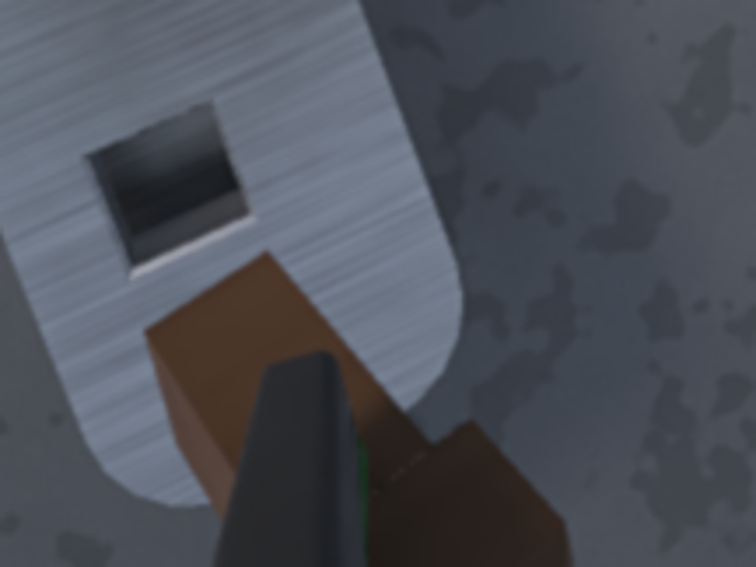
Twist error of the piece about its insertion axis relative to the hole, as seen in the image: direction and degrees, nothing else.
clockwise 5°
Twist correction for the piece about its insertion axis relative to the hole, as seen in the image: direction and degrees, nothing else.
counterclockwise 5°
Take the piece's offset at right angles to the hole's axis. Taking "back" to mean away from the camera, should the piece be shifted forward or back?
back
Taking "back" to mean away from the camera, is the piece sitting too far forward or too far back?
too far forward
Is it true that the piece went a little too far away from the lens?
No
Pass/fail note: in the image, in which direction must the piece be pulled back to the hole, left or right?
Left
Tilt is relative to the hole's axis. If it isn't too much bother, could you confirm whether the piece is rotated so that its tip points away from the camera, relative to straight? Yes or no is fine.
No
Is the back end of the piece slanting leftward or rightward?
It slants rightward.
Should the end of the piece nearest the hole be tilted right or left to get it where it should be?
right
